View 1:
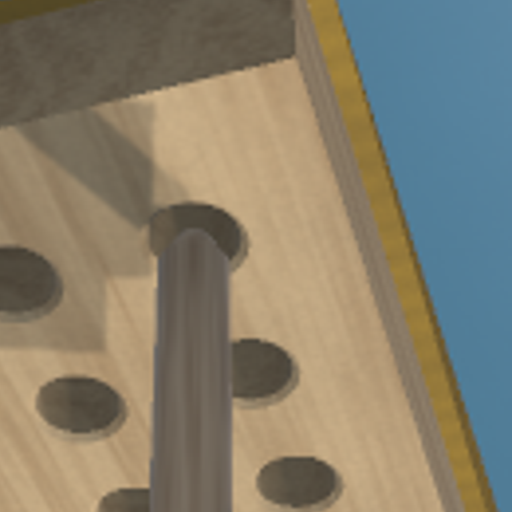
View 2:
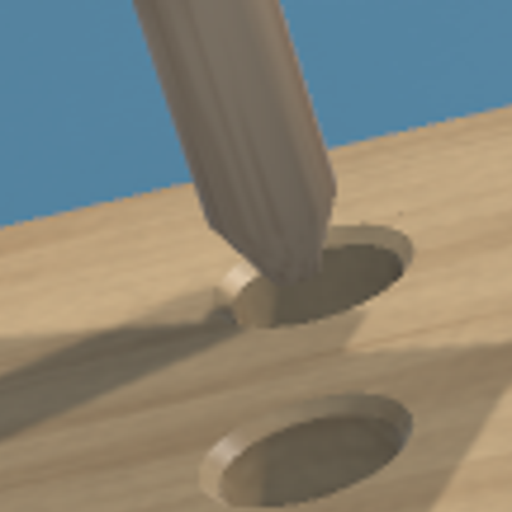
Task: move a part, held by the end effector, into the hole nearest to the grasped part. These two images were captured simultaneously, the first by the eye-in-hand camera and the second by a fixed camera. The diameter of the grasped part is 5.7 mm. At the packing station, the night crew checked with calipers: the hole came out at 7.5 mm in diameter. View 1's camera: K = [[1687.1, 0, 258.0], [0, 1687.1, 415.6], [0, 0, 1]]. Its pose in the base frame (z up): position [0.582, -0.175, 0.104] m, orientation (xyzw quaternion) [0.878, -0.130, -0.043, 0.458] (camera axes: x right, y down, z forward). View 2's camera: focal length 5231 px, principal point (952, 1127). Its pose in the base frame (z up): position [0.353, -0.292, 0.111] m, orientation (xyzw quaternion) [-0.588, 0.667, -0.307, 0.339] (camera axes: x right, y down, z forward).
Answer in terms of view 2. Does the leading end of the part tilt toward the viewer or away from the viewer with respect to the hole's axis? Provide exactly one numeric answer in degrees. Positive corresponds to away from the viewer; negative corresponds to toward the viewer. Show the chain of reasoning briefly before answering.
If it were straight, the part would be seen about 66° from end-on
It's seen about 66° from end-on
Its tail end leans 66 - 66 = 0°
Final answer: 0
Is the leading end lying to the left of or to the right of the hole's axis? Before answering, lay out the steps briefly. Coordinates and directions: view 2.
Leading end at (295, 273), hole at (313, 275)
Gap along the axis ≈ 0.2 mm
Pushed straight in, it lands at (296, 276)
Its miss has a component of 16.6 px to the left
Scale that way ≈ 23.93 px/mm
Offset = 16.6 / 23.93 = 0.7 mm
Final answer: left
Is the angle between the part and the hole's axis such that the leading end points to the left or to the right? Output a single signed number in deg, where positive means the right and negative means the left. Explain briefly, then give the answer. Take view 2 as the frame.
Leading end at (295, 273)
10 mm back along its center line: (224, 58)
If it were straight, that would be at (224, 59)
The difference has a component of 0.7 px to the right
At about 24.58 px/mm, that's 0.7 / 24.58 = 0.0 mm
Its tail end leans asin(0.0 / 10) = 0° that way
Final answer: 0
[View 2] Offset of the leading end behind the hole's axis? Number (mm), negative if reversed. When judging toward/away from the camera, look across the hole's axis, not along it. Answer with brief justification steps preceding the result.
View 2: leading end at (295, 273), hole at (313, 275)
View 1: leading end at (194, 237), hole at (194, 243)
Let g be the gap along the axis, d the offset away from view 2's camera, and s the offset to the right in view 2
s ≈ -0.7 mm
In view 2 it looks 0.3 mm out along the axis: 0.91 g + 0.41 d = 0.3
In view 1 it looks 0.0 mm across the axis (right is positive): 0.89 d + 0.46 s = 0.0
Solving: g = 0.2 mm, d = 0.4 mm
Final answer: 0.4
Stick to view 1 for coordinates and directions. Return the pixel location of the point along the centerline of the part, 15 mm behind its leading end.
(192, 375)
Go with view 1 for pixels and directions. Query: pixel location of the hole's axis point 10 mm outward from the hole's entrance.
(192, 333)
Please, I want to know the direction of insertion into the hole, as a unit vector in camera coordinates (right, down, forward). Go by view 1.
[-0.01, -0.74, 0.67]
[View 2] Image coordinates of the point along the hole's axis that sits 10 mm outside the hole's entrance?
(242, 60)
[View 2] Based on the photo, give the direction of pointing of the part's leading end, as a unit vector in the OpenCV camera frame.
[0.21, 0.79, 0.57]
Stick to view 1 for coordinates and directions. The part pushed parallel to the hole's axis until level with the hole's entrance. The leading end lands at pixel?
(194, 236)
